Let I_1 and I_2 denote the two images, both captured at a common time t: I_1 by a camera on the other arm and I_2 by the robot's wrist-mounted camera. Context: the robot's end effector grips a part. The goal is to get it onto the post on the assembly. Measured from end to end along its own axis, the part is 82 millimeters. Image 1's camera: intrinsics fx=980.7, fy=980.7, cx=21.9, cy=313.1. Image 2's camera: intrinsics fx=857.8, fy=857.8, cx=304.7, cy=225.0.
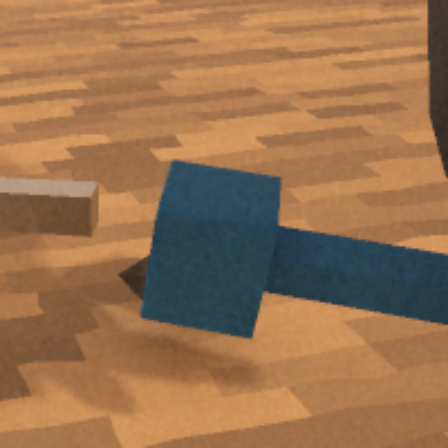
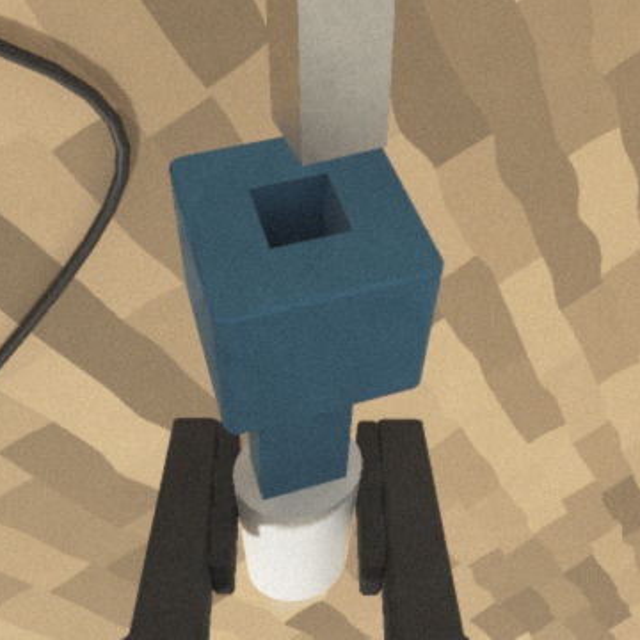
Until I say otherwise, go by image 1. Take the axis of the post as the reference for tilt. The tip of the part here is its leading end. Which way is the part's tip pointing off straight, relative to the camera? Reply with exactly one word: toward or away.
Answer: toward
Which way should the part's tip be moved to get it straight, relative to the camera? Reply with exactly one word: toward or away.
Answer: away
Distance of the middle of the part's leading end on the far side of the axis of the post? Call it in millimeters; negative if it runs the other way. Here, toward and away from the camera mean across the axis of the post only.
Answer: 0
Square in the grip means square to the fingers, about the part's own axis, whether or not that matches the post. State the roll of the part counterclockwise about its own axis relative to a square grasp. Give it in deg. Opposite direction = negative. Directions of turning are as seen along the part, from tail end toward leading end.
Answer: -16.8
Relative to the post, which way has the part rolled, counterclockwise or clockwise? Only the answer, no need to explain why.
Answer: Counterclockwise
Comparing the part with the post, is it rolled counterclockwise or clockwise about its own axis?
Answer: Counterclockwise
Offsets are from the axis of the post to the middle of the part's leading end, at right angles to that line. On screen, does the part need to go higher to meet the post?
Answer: Yes
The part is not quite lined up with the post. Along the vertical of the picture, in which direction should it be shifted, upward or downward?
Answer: Upward
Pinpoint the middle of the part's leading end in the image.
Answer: [155, 237]
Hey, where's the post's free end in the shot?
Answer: [94, 209]
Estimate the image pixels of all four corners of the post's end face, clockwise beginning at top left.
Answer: [98, 182], [98, 220], [91, 237], [90, 197]
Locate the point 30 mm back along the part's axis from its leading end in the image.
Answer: [376, 276]
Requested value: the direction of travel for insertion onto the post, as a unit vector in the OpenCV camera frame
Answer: [-0.97, -0.08, 0.25]
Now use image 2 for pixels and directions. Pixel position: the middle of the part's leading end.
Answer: [299, 209]
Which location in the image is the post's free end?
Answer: [328, 131]
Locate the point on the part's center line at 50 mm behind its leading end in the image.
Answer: [297, 500]
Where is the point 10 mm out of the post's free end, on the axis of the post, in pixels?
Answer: [328, 244]
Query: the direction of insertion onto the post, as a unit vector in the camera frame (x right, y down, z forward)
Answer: [-0.02, -0.77, -0.64]
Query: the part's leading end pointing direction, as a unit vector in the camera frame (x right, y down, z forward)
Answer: [0.01, -0.68, -0.74]
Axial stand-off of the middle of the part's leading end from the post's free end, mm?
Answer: 9 mm
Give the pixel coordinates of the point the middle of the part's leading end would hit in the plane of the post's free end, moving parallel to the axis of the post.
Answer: [296, 109]
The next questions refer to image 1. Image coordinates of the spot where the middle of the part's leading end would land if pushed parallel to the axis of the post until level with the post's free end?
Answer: [93, 233]
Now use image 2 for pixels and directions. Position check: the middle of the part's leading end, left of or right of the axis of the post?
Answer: Left
